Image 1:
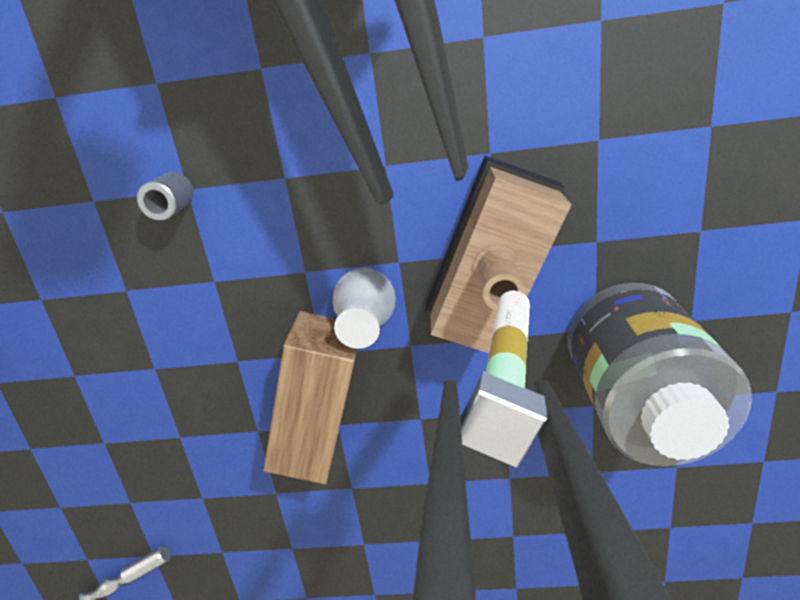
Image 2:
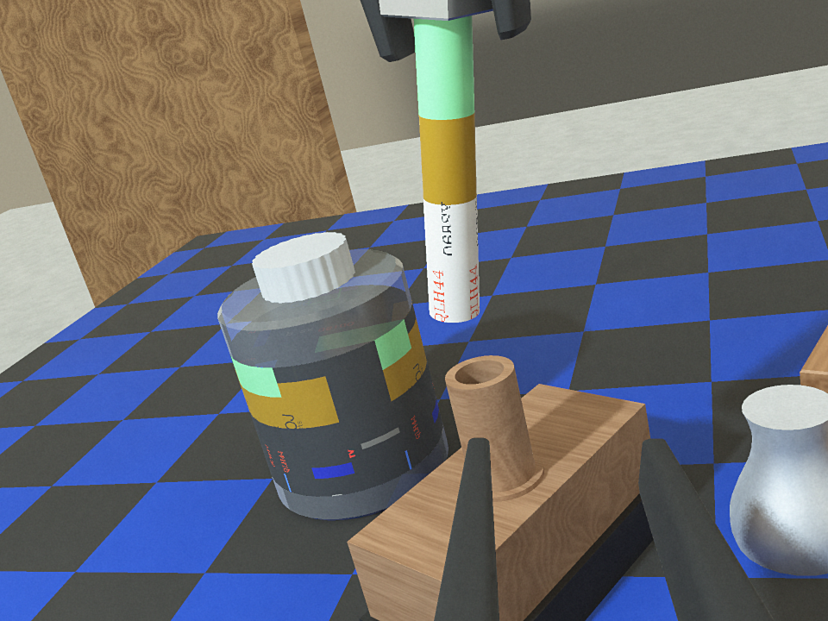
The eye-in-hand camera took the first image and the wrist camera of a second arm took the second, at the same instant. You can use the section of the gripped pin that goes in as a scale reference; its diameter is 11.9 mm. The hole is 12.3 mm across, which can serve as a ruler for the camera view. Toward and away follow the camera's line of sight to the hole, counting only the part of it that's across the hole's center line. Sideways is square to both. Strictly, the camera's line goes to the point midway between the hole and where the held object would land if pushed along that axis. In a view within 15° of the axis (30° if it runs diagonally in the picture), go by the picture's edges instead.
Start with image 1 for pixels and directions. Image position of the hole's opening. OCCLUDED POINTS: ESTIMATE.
x=503, y=293

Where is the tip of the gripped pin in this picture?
x=513, y=305

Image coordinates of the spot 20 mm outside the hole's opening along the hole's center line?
x=510, y=314

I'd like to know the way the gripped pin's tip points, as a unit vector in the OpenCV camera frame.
[0.23, -0.42, 0.88]

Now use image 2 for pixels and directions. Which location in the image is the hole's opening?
x=479, y=371

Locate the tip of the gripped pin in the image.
x=454, y=311

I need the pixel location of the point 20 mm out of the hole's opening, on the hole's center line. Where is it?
x=462, y=297

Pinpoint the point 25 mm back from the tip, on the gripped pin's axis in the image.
x=450, y=210

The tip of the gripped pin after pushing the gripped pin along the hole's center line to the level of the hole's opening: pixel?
x=470, y=378

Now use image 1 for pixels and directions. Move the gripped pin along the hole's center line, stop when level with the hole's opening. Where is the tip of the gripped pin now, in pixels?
x=507, y=286

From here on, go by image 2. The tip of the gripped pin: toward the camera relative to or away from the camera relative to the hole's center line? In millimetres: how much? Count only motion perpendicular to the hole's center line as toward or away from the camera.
Toward, 2.2 mm

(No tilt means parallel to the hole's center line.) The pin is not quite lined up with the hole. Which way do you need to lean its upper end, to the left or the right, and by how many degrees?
To the left, 9.8°

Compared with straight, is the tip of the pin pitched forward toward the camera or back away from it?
The tip is pitched back away from the camera.

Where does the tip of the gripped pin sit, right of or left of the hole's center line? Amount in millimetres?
Left, 2.5 mm

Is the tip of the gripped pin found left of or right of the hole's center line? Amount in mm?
Left, 2.5 mm

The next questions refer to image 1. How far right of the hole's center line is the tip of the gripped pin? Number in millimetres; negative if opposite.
2.3

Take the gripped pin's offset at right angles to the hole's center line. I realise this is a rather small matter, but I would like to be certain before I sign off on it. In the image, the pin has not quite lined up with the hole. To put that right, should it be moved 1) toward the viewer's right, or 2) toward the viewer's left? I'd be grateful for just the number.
2
